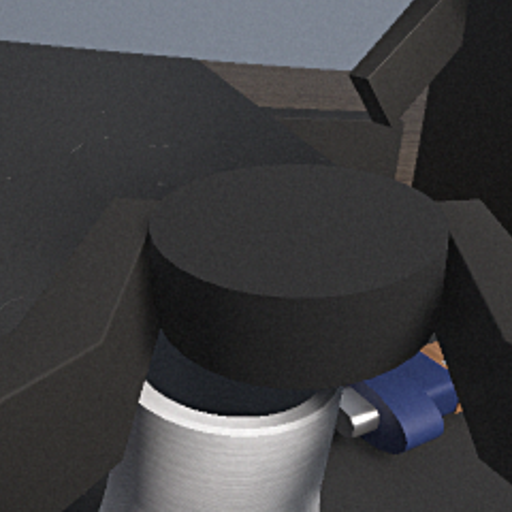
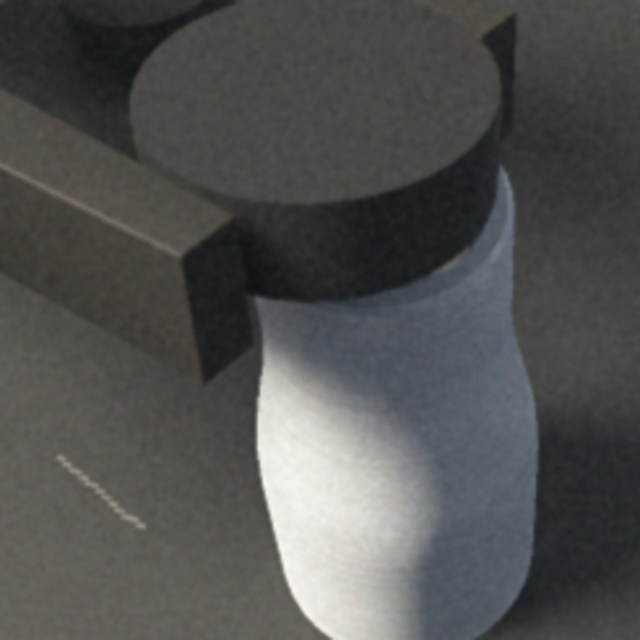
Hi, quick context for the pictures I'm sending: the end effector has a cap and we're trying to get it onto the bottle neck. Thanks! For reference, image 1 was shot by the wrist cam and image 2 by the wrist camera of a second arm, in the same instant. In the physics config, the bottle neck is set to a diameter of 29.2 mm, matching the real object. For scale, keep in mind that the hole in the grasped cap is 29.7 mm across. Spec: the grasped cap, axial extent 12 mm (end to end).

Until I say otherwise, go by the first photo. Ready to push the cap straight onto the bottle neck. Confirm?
No. Swing the cap's back end 7° to the right and 4° further from the camera, pivoting on its bottom. Shift the cap 7 mm to the left and 1 mm nearer to the camera. Then push it straight on.
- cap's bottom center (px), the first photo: x=297, y=302
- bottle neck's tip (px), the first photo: x=229, y=358
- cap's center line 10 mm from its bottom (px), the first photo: x=299, y=230
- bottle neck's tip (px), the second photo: x=376, y=202
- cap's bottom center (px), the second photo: x=325, y=183
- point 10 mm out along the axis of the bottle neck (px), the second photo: x=370, y=136
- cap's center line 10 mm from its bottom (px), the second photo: x=318, y=99
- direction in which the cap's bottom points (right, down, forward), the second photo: [0.00, 0.77, 0.64]
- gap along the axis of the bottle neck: 10 mm
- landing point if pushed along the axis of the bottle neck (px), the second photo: x=333, y=246
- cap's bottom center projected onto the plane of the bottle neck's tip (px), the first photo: x=287, y=364
